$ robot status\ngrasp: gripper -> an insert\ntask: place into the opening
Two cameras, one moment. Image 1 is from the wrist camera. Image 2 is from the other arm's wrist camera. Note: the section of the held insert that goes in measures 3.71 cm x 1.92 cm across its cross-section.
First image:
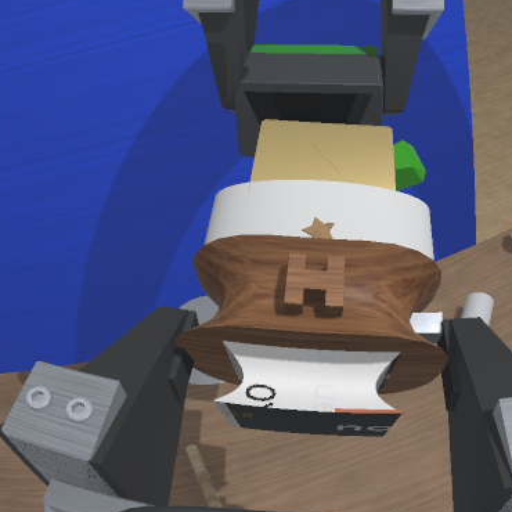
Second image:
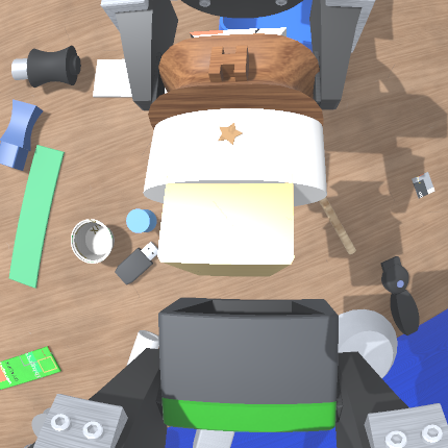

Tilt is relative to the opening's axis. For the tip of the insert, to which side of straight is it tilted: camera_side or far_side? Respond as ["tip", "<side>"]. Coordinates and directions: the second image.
["tip", "camera_side"]
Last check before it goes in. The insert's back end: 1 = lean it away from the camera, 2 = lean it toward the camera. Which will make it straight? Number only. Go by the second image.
2
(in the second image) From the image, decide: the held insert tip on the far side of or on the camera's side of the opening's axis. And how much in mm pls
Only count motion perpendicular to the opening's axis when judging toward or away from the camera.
1.8 mm to the far side
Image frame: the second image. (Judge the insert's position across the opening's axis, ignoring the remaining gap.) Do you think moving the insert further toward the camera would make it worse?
No
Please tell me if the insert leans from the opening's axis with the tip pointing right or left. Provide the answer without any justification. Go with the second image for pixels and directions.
Left
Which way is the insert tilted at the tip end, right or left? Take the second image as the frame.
Left
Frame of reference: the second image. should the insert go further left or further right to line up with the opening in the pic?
further right
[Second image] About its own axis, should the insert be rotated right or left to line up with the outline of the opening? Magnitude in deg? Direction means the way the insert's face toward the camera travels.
2.9° right
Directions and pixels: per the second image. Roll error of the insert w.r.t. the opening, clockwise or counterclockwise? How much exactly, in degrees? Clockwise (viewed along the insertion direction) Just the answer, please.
2.9° clockwise
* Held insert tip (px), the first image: [326, 144]
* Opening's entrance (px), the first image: [308, 123]
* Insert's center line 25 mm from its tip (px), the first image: [321, 213]
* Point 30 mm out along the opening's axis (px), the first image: [299, 178]
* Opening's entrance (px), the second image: [249, 307]
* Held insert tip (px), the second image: [229, 270]
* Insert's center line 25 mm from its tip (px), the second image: [232, 191]
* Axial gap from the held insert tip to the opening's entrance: 10.4 mm
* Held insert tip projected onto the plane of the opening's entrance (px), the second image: [229, 305]
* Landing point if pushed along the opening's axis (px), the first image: [327, 127]
